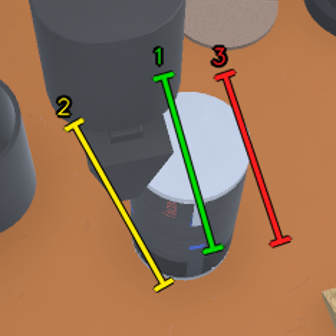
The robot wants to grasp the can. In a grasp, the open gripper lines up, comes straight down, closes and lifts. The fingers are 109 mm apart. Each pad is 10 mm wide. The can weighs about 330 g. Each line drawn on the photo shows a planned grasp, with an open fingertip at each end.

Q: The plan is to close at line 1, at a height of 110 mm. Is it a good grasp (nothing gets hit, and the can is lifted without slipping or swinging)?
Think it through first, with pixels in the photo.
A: Open fingertips: (163, 76) and (213, 249)
Way in: clear.
The fingers overlap it by 12 mm from their tips.
Width at the pads: 65 mm
Once gripped, the pads press on it head-on.
Weight: about 330 g
Center of mass: (185, 192), 2 mm horizontally from the middle of where it's gripped
The pads can hold that.
Answer: Yes
